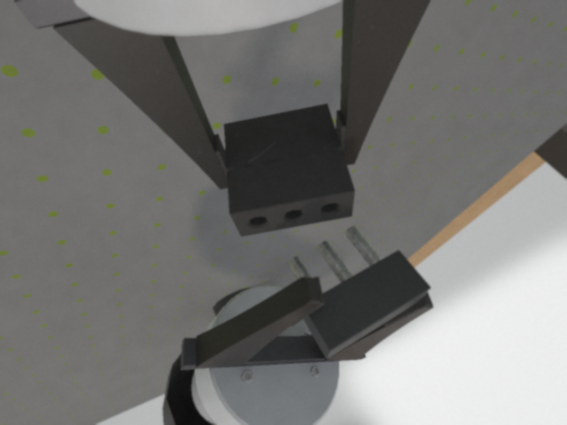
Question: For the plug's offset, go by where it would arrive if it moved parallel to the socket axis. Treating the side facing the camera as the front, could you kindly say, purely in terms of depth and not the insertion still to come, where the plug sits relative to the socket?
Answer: Behind it
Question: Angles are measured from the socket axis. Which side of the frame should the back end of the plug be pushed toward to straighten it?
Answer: Left
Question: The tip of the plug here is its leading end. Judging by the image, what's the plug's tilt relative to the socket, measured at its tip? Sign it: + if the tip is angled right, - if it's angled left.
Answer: -21°
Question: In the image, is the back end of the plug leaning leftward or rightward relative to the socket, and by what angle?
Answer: Rightward, 21°
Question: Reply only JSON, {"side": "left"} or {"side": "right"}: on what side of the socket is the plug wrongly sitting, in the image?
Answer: {"side": "right"}
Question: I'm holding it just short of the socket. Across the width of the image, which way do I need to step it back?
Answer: To the left.
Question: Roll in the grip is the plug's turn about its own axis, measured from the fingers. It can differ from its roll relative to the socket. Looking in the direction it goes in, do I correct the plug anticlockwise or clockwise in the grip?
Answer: clockwise
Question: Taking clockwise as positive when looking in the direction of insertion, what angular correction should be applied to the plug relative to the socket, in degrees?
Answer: -6°
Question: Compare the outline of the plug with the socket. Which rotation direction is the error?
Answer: Clockwise
